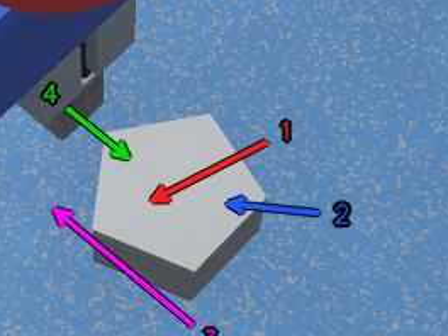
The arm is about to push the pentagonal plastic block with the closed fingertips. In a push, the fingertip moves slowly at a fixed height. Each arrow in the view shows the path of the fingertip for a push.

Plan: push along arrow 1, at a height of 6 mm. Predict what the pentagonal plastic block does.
It slides, and turns counterclockwise by about 30° (seen from above).
